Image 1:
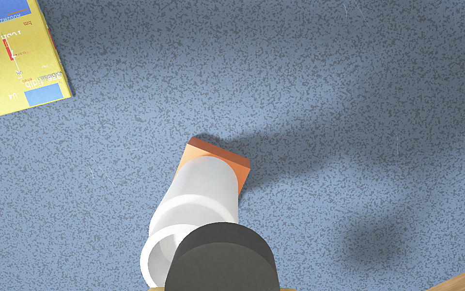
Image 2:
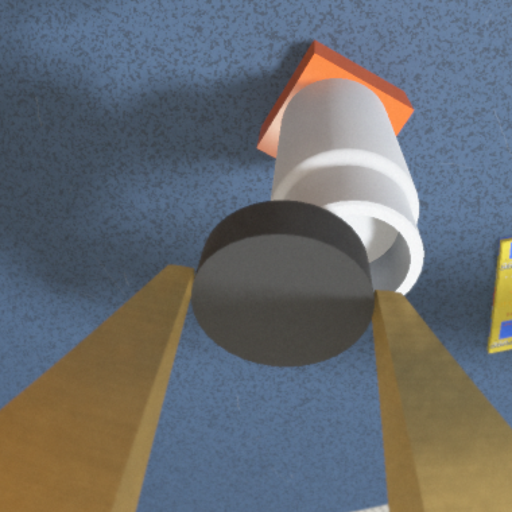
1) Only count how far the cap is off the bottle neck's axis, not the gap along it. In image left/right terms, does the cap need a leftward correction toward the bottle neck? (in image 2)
No
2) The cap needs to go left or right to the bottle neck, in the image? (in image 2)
Right
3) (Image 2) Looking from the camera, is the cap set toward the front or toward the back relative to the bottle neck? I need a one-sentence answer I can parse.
It is set toward the front.
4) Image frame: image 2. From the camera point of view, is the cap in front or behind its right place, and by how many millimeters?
In front, 1.2 mm
